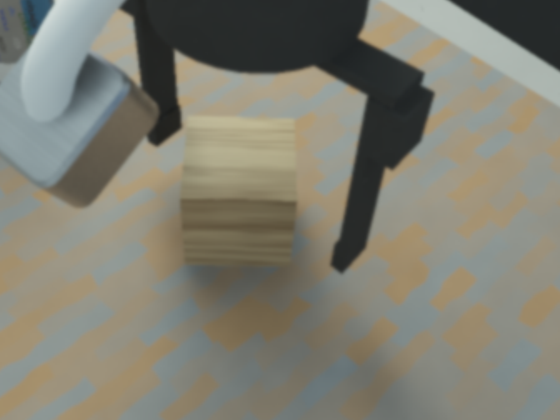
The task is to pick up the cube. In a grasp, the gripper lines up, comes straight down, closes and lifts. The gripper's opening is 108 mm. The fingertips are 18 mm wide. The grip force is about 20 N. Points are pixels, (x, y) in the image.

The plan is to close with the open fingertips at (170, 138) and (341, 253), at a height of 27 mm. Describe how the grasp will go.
It's held firmly, and lifts cleanly.
